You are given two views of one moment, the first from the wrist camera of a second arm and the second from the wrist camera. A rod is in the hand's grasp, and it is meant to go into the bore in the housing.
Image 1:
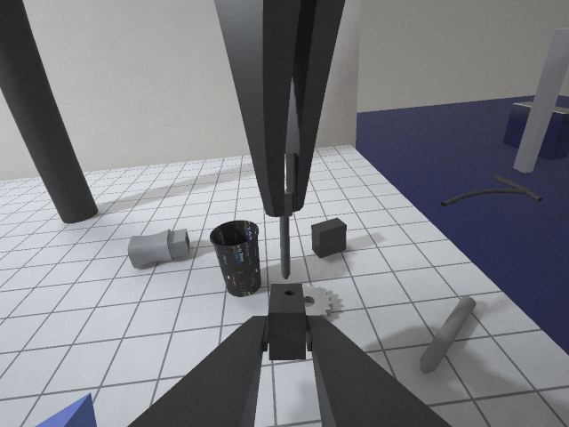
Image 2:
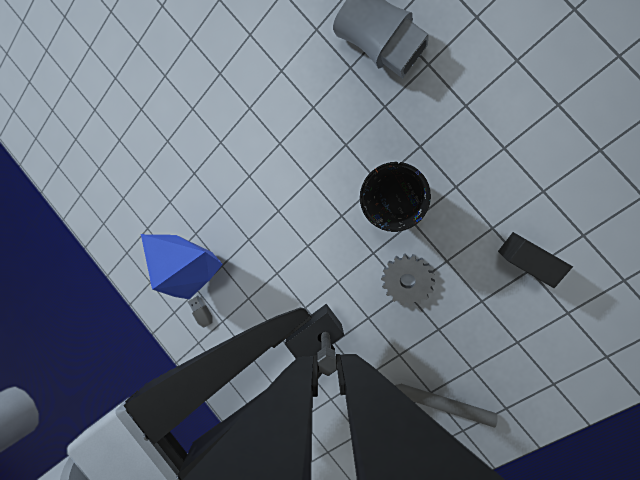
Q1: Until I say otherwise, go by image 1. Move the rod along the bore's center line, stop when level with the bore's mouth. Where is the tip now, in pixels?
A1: [286, 289]

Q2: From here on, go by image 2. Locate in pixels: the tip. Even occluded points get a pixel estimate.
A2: [325, 334]

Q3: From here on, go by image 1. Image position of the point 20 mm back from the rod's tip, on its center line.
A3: [285, 246]

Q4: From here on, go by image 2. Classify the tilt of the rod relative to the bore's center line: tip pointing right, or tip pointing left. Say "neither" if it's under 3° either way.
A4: neither

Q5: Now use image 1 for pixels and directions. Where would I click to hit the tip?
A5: [285, 278]

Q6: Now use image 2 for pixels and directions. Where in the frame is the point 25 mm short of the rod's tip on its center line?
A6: [326, 347]

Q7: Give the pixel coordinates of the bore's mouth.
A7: [322, 337]

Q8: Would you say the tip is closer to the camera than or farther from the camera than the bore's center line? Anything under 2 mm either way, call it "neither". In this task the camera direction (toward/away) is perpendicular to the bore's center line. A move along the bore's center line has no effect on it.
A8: Closer

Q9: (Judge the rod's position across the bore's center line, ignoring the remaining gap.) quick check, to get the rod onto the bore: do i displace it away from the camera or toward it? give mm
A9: away from the camera, 4 mm

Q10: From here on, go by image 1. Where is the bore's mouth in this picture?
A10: [290, 292]

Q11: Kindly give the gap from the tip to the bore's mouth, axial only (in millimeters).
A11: 7

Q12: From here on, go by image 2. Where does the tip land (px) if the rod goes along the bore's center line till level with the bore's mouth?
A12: [325, 331]

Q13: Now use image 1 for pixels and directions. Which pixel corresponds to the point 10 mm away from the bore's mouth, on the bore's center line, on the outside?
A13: [290, 276]

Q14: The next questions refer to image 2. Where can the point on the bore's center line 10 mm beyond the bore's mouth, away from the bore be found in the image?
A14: [322, 343]

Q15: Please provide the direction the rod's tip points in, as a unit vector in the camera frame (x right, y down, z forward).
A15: [0.00, -0.02, 1.00]

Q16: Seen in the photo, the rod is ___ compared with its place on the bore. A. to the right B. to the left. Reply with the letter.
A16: A
